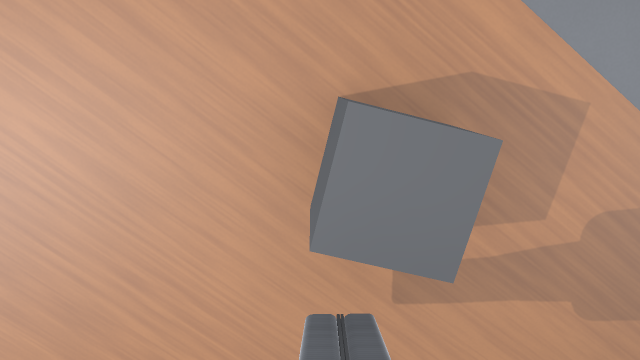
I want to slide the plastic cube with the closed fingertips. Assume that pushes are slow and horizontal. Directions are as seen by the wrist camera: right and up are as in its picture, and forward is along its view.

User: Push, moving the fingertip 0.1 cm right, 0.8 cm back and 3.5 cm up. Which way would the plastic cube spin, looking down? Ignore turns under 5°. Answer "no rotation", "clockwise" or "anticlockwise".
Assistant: clockwise
